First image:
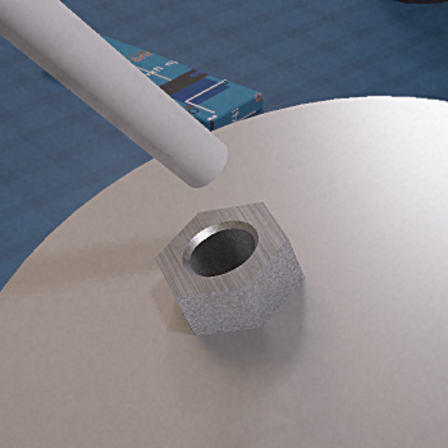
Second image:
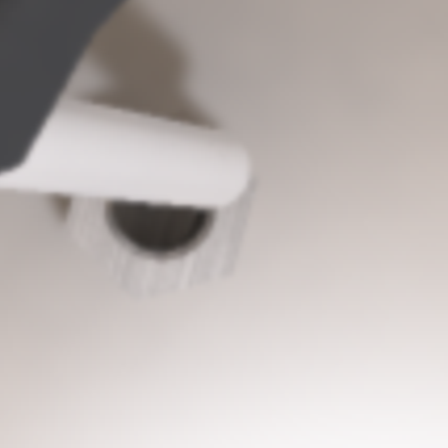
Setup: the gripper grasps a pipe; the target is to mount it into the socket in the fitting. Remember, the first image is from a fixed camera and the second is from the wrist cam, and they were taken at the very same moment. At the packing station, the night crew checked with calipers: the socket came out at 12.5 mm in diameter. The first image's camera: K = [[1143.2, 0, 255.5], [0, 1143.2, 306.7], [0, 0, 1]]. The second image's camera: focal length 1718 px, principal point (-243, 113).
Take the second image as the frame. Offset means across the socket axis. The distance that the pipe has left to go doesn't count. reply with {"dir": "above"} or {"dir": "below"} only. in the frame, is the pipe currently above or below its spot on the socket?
{"dir": "above"}
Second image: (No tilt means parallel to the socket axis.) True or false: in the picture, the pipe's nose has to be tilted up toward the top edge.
True
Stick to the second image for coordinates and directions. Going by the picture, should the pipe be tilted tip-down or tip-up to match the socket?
tip-up
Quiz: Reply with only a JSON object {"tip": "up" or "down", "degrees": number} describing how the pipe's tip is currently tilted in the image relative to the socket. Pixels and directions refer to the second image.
{"tip": "down", "degrees": 2}
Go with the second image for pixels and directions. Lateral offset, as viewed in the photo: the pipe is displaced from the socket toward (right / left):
Right
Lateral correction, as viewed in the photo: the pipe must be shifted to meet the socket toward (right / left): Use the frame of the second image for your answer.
Left
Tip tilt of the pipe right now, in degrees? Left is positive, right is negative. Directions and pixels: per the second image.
-21°
